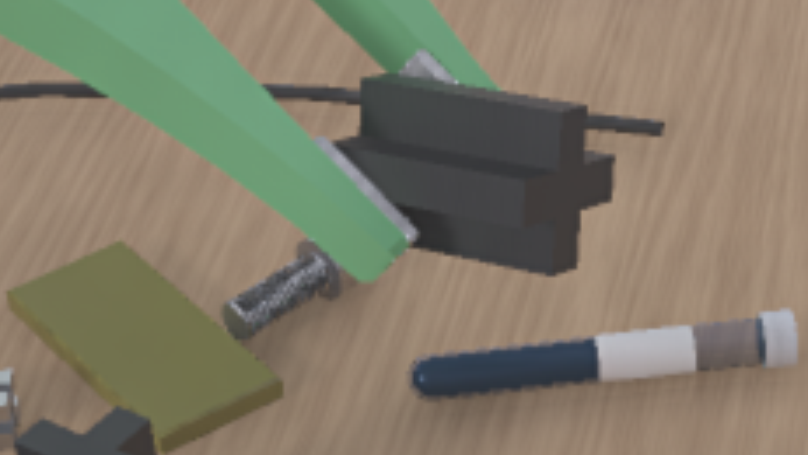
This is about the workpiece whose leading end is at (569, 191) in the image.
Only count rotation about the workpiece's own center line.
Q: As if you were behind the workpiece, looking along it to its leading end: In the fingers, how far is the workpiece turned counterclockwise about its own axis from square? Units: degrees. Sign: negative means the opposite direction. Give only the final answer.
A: 21.4

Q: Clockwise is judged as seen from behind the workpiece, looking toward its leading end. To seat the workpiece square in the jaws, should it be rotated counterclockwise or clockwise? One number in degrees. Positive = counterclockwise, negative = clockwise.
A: -21.4

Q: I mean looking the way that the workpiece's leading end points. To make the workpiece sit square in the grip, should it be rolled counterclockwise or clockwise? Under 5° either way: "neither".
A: Clockwise
